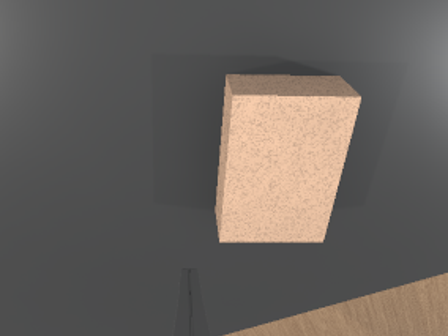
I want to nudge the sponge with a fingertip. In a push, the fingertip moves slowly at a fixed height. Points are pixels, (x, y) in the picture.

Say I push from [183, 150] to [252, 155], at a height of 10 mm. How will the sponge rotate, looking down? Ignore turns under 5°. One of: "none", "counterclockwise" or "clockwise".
none
